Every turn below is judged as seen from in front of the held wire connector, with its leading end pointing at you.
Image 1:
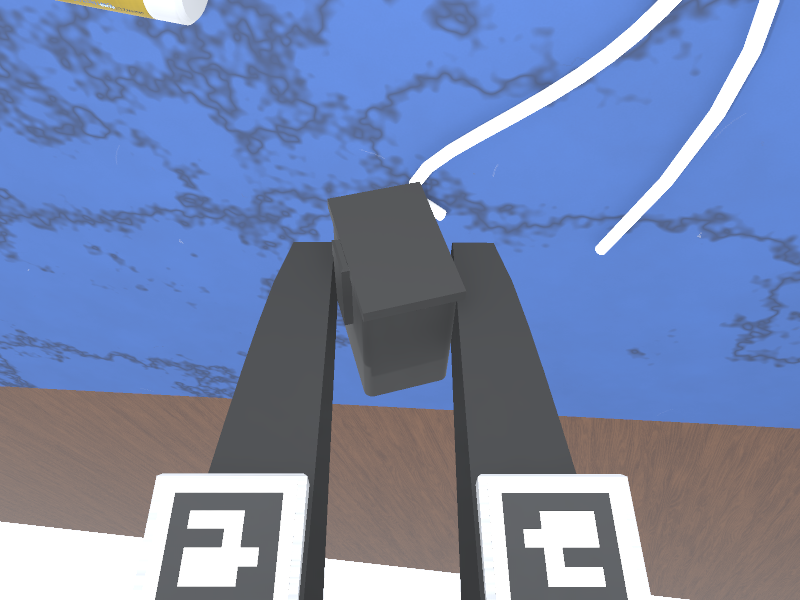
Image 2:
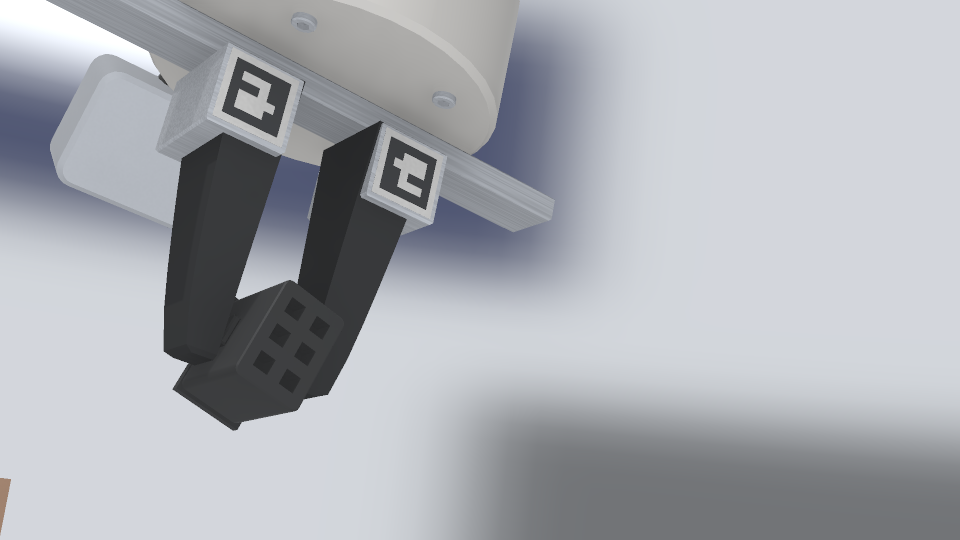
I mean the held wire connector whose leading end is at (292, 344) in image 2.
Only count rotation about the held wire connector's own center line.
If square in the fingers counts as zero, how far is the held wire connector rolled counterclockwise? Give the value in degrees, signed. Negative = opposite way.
-16
